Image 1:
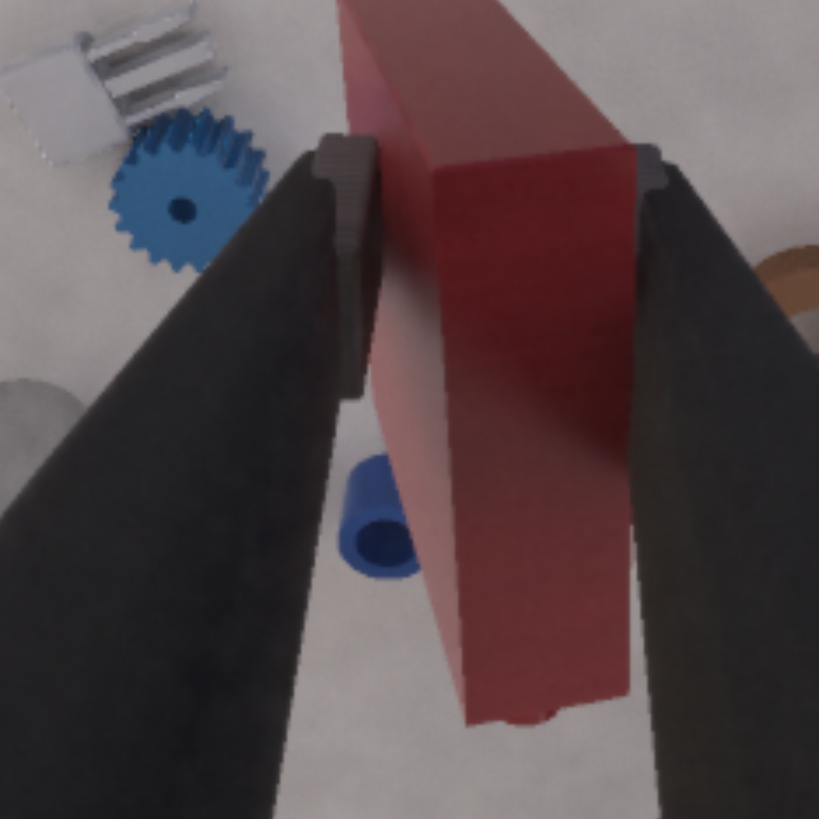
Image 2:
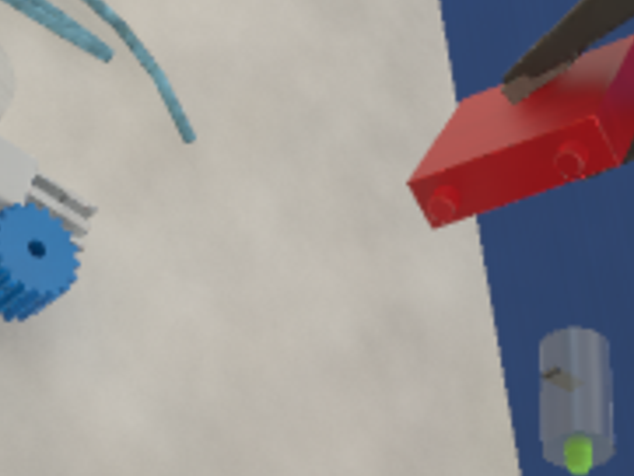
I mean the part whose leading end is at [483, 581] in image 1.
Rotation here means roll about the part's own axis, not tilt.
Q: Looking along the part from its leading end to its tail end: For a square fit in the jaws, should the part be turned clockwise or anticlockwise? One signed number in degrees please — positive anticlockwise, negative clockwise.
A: 13

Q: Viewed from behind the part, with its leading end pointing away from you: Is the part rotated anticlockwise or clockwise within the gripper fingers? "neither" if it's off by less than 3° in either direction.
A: anticlockwise
